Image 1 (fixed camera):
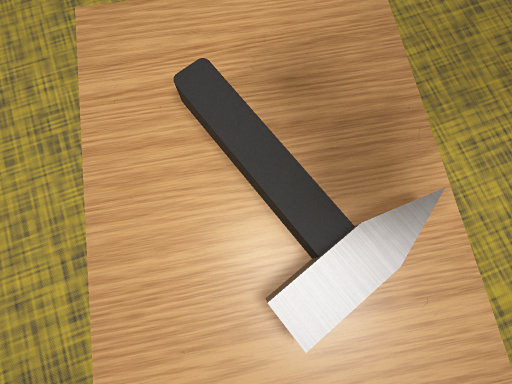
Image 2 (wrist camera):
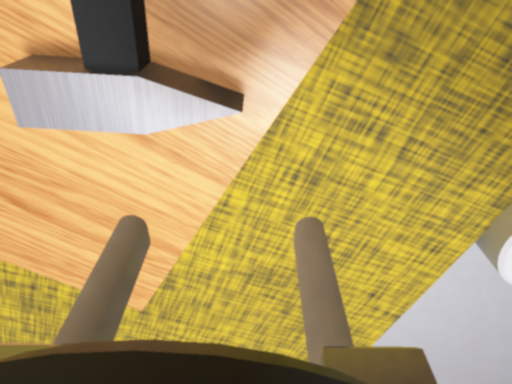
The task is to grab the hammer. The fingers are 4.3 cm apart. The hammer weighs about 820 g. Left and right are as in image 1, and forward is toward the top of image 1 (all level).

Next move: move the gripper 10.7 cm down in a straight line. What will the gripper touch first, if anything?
The hammer
